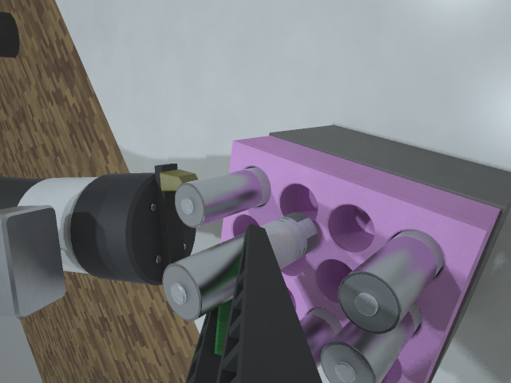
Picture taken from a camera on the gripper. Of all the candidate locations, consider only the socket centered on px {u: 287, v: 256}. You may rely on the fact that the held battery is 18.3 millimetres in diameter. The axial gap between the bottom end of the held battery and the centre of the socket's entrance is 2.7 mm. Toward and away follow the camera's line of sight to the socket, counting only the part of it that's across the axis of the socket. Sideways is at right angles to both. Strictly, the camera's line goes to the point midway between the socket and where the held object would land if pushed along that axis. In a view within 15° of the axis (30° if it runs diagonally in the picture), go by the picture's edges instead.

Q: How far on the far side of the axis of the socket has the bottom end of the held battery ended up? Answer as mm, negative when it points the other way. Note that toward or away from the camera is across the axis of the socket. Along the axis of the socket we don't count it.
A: -14.9
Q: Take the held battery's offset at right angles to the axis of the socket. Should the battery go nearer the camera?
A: No
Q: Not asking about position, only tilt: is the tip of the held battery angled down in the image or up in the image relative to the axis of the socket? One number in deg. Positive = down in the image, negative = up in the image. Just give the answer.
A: 0
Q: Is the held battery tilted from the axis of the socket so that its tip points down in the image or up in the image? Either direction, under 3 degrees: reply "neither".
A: neither
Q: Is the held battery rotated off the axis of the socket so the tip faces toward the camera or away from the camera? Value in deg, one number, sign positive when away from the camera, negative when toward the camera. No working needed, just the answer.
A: 0
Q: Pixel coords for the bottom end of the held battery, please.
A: (299, 232)
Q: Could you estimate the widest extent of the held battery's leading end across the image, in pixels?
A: 43 px
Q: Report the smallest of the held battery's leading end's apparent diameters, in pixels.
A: 33 px
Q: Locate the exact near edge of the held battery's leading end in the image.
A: (314, 224)
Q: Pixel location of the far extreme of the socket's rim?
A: (273, 263)
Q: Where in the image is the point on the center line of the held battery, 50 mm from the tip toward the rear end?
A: (216, 274)
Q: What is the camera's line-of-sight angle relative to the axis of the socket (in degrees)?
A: 41 degrees
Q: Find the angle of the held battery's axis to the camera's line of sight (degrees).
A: 38 degrees
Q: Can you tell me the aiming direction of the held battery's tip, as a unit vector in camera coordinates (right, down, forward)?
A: [0.64, -0.19, 0.74]
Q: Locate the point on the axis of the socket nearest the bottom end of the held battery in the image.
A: (283, 258)
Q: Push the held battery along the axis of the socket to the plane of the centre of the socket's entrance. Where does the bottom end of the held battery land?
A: (303, 231)
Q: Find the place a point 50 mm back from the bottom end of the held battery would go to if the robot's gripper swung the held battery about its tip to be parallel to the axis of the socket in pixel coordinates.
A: (216, 274)
